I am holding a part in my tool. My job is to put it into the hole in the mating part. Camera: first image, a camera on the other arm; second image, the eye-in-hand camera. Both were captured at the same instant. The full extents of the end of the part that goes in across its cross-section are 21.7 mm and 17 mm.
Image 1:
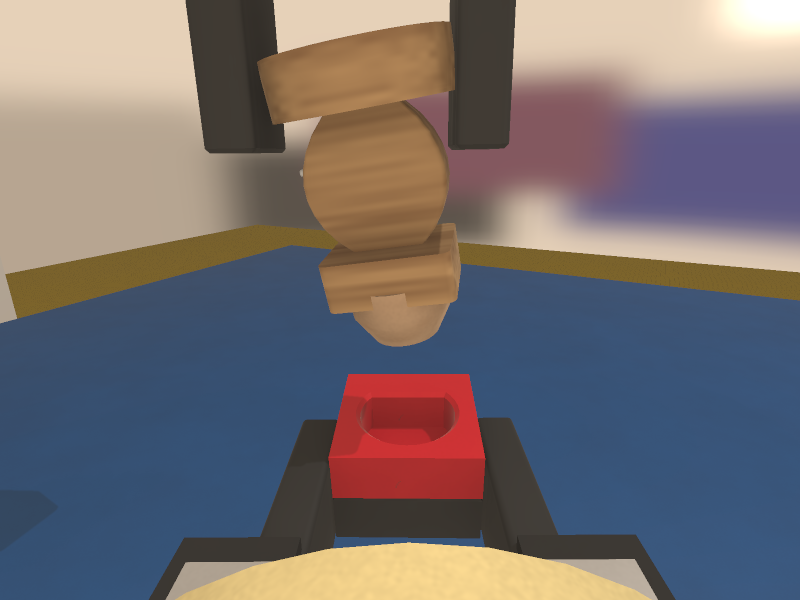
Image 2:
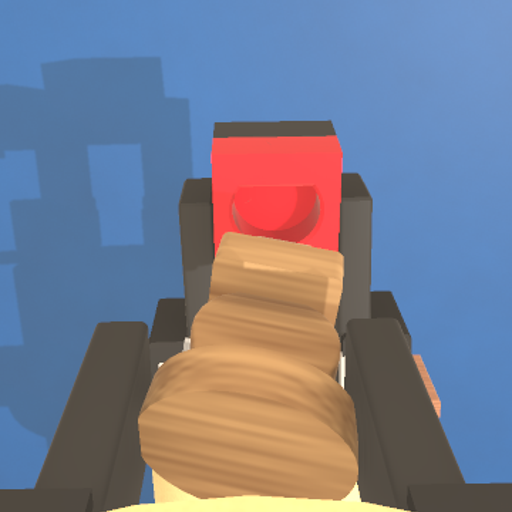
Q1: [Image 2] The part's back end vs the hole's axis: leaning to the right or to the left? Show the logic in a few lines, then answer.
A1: Tip at [281, 255]
50 mm back along its center line: [251, 418]
If it were straight, that would be at [298, 417]
The difference has a component of 47.5 px to the left
At about 6.06 px/mm, that's 47.5 / 6.06 = 7.8 mm
Its back end leans asin(7.8 / 50) = 9° that way, so its tip points to the right
Answer: Left
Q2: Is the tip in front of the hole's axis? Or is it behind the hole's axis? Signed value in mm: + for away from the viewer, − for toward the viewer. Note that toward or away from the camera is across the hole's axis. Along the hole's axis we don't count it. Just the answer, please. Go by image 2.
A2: 0.0
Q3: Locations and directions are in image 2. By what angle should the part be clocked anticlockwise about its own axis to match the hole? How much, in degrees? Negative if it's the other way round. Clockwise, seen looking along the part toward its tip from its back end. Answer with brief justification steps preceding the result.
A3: Across its tip, its midline runs from [250, 250] to [312, 261]
Matched to the hole, that would run from [250, 253] to [313, 258]
So it's rolled about 8° clockwise
Answer: 8
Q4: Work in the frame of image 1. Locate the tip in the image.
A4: [406, 329]
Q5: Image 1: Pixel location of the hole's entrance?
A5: [407, 410]
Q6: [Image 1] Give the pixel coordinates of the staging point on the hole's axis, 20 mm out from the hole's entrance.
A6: [406, 337]
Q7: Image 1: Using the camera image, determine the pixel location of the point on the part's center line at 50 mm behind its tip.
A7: [360, 90]
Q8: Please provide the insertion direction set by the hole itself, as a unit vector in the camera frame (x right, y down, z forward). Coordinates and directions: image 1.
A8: [0.02, 0.92, 0.39]
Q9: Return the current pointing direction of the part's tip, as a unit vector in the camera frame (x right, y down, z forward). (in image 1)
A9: [0.18, 0.90, 0.39]
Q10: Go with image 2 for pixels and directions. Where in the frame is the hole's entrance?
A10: [276, 211]
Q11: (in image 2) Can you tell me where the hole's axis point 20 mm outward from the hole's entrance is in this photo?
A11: [280, 251]
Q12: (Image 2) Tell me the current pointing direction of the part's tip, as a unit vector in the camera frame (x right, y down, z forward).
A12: [0.15, -0.40, 0.90]
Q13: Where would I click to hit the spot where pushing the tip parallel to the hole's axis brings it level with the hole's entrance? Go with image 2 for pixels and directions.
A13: [277, 211]
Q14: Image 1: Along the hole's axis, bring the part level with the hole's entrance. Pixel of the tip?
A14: [408, 410]
